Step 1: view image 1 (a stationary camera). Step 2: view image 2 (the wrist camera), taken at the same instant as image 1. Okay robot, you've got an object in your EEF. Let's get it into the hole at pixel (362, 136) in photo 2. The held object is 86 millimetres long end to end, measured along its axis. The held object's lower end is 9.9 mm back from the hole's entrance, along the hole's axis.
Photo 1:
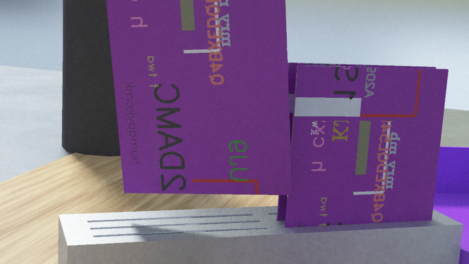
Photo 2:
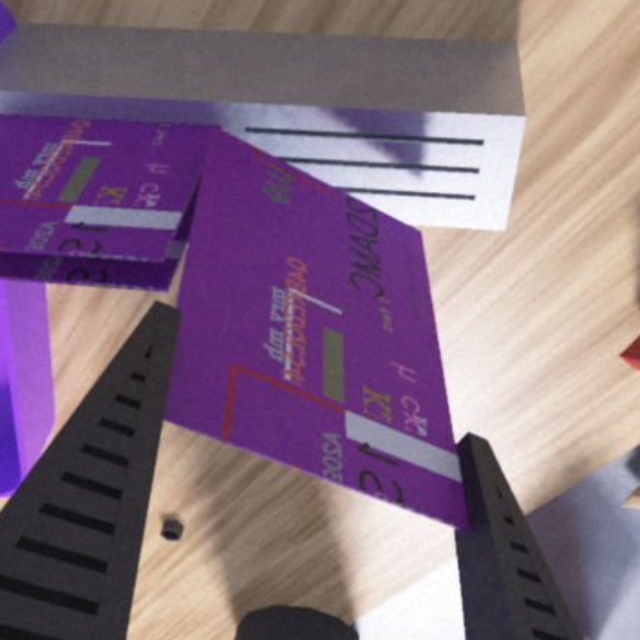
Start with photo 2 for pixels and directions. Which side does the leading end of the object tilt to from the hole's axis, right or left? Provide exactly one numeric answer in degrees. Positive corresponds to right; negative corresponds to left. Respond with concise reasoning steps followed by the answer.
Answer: Leading end at (321, 181)
50 mm back along its center line: (321, 323)
If it were straight, that would be at (288, 326)
The difference has a component of 32.2 px right
At about 5.49 px/mm, that's 32.2 / 5.49 = 5.9 mm
Its back end leans asin(5.9 / 50) = 7° that way, so its leading end points left
Answer: -7
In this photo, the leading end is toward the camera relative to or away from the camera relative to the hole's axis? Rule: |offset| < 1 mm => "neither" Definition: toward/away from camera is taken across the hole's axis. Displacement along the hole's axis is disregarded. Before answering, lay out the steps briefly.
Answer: Photo 2: leading end at (321, 181), hole at (362, 136)
Photo 1: leading end at (206, 193), hole at (184, 231)
Let g be the gap along the axis, d the offset away from photo 2's camera, and s the offset to the right in photo 2
s ≈ -7.1 mm
In photo 2 it looks 11.0 mm out along the axis: 0.47 g + 0.88 d + 0.03 s = 11.0
In photo 1 it looks 12.0 mm out along the axis: 0.95 g + 0.32 d - 0.03 s = 12.0
Solving: g = 9.9 mm, d = 7.5 mm
Answer: Away
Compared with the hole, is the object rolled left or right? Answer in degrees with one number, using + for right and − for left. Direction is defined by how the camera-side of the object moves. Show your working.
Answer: Across its leading end, its midline runs from (217, 129) to (415, 229)
Matched to the hole, that would run from (207, 182) to (435, 181)
So it's rolled about 30° right
Answer: 30
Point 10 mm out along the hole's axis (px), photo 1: (186, 200)
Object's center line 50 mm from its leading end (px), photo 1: (195, 33)
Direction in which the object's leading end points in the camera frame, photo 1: [0.05, 0.97, 0.23]
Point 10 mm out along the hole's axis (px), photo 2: (358, 158)
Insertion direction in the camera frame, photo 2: [0.14, -0.70, 0.70]
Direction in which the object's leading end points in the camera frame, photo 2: [0.02, -0.69, 0.72]
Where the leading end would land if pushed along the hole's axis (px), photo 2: (326, 159)
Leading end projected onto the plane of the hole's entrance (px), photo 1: (204, 224)
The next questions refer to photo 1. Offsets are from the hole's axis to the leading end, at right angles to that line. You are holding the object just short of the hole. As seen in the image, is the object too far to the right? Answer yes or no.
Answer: Yes
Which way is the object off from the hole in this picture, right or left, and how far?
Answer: Right, 6.1 mm
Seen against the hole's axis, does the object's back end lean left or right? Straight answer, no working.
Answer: Left
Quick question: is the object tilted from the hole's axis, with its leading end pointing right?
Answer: Yes
